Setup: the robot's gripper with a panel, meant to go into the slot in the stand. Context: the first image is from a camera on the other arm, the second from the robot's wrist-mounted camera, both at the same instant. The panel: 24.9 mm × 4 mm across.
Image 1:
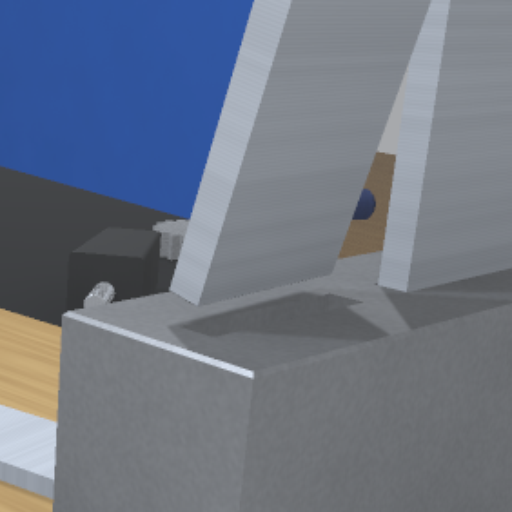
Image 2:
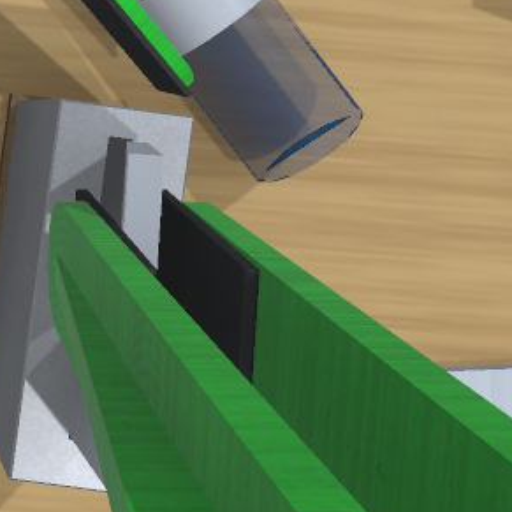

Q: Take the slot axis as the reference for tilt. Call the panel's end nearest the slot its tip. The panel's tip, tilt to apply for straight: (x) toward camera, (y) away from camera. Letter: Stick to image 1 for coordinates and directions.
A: x
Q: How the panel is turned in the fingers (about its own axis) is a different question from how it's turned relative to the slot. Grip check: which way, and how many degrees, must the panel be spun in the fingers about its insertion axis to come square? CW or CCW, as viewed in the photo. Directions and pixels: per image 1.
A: CCW 4°
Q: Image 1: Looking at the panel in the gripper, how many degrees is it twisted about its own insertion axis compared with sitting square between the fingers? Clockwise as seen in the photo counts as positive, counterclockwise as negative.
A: 4°
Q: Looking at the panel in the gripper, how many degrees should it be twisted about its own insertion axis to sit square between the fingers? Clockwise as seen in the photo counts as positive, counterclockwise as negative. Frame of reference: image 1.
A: -4°
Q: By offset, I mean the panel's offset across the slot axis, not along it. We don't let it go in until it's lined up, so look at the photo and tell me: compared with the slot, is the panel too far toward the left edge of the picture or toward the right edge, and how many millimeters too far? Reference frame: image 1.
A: Toward the left edge, 3 mm
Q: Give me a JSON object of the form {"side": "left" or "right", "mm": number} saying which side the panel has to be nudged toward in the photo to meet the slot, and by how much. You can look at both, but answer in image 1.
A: {"side": "right", "mm": 3}
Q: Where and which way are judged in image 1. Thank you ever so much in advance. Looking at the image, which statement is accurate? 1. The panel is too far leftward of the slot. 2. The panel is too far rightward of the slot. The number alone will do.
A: 1
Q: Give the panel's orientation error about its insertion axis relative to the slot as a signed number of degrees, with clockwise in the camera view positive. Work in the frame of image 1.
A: -4°
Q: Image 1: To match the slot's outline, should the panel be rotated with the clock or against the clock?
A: with
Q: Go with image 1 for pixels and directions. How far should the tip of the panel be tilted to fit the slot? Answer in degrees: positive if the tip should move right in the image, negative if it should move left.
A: +12°
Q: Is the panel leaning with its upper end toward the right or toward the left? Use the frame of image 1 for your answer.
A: Its upper end is leaning toward the right.
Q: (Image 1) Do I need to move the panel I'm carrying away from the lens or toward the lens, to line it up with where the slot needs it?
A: I need to move it toward the lens.
